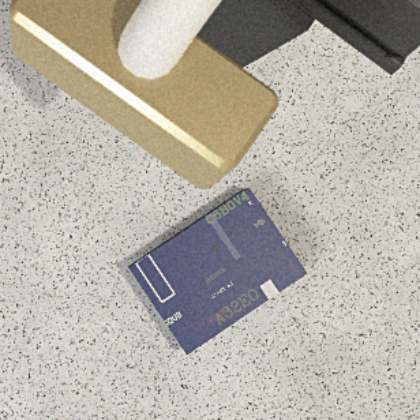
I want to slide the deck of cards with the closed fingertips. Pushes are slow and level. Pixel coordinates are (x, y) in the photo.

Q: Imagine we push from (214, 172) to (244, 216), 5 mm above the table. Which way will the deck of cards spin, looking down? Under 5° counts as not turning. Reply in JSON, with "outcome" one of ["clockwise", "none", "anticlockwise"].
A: {"outcome": "clockwise"}
